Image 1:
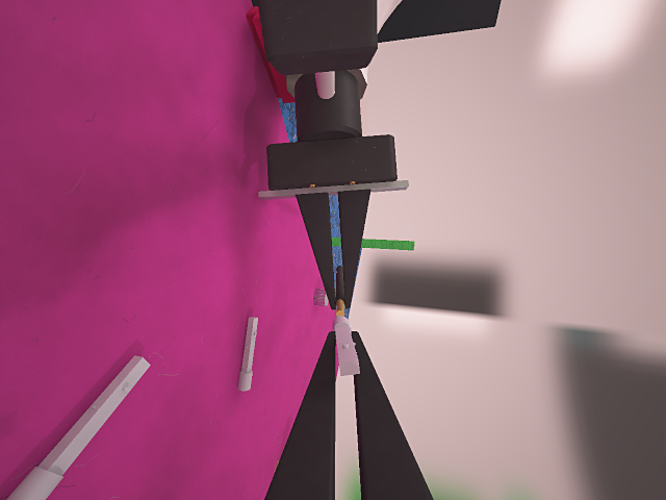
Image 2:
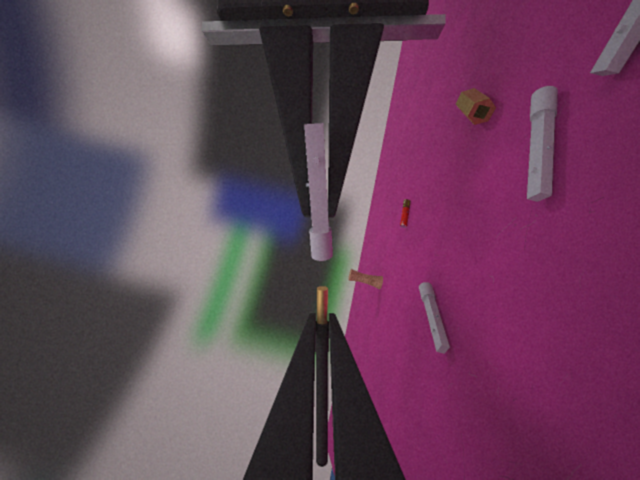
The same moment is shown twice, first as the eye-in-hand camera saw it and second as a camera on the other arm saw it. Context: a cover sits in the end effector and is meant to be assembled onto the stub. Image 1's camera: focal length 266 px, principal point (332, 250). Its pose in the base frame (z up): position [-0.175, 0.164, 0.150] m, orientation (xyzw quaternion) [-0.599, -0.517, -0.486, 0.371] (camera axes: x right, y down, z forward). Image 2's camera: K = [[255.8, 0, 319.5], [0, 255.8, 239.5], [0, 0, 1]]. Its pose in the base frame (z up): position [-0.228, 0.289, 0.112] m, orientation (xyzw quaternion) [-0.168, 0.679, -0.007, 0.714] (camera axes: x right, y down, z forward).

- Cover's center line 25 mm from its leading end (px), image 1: (343, 335)
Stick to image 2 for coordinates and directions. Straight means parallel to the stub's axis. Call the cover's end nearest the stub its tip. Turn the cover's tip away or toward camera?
toward
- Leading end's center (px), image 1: (340, 324)
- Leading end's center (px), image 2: (322, 256)
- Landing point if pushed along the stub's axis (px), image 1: (340, 311)
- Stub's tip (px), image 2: (322, 288)
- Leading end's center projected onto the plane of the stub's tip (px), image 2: (322, 289)
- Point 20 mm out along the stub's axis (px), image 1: (340, 326)
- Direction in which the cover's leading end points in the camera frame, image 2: [0.06, 0.91, 0.41]
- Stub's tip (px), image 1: (340, 314)
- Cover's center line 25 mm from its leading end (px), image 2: (319, 214)
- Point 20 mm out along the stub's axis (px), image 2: (322, 256)
